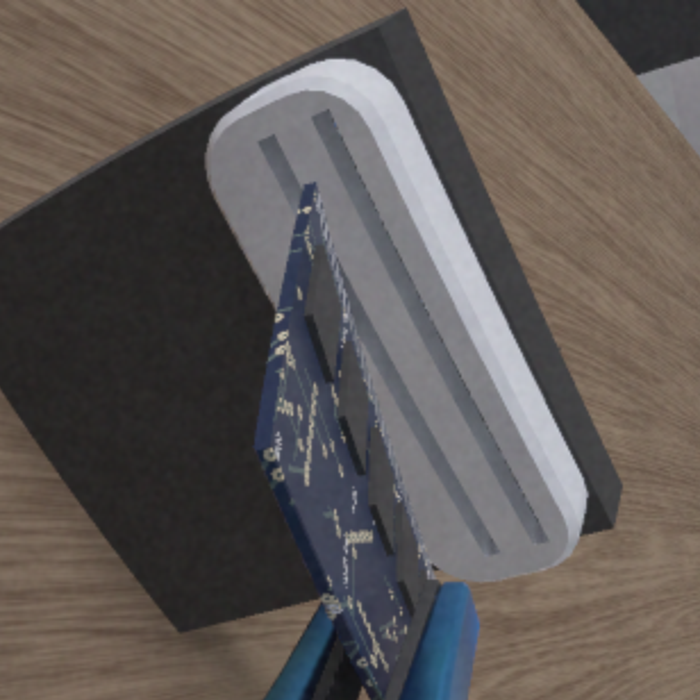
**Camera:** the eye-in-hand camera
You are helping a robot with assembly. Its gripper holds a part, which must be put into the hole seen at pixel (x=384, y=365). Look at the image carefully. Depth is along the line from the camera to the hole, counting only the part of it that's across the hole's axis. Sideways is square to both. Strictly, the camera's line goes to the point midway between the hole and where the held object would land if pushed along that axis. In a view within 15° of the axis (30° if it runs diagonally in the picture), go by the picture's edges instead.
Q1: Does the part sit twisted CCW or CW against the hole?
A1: It sits twisted 16° CW.

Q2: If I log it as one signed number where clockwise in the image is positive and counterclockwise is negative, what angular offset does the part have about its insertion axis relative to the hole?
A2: 16°

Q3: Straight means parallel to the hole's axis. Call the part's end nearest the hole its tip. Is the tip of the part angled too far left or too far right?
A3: Too far left

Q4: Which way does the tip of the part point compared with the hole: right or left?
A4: Left

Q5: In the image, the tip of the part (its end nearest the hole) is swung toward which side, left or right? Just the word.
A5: left

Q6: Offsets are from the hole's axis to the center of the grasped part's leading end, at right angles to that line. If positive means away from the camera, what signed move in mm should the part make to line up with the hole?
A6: +8.7 mm

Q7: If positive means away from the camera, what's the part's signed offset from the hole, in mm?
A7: -8.7 mm

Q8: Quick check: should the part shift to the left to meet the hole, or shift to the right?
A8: It should shift to the left.

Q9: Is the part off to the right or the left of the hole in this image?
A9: The right

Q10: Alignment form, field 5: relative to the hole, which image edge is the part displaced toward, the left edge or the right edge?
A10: Right edge
